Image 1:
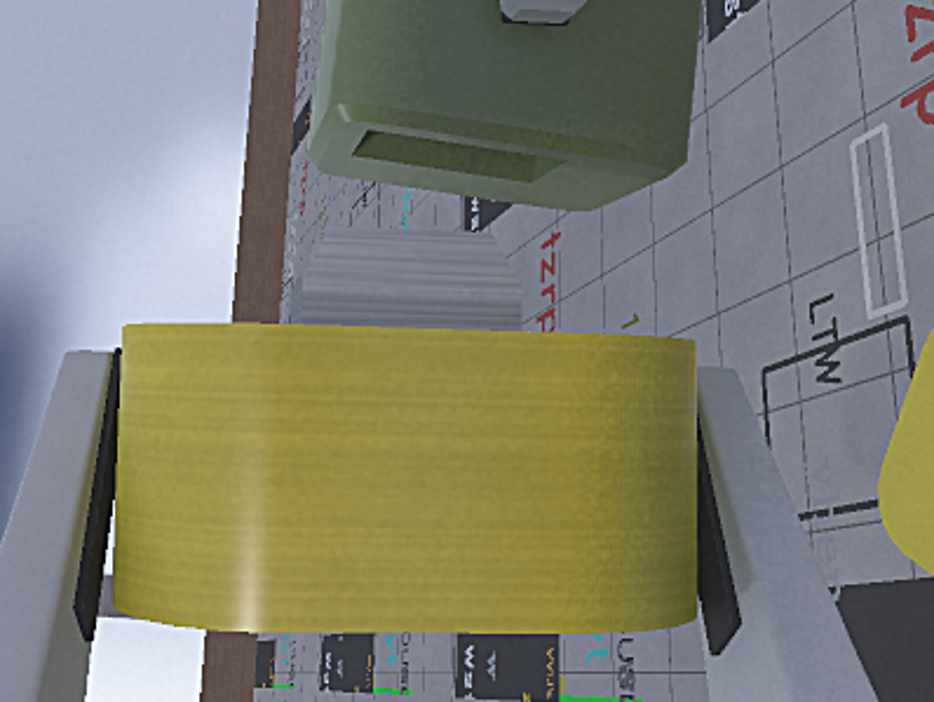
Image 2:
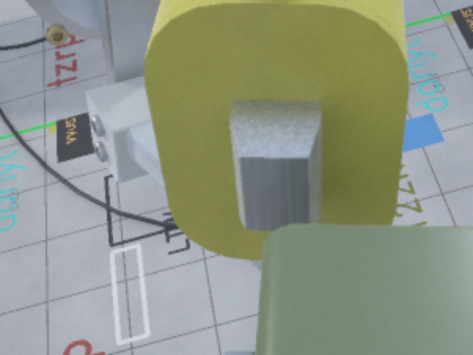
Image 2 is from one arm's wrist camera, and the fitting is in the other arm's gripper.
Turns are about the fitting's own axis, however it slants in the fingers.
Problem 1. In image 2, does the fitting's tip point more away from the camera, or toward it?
Toward
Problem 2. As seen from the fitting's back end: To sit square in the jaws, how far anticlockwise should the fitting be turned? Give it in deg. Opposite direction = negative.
6
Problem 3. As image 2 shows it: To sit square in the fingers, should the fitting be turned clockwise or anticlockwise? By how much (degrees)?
Clockwise, 6°
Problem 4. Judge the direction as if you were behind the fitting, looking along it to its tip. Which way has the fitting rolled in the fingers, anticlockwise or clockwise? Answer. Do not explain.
Clockwise
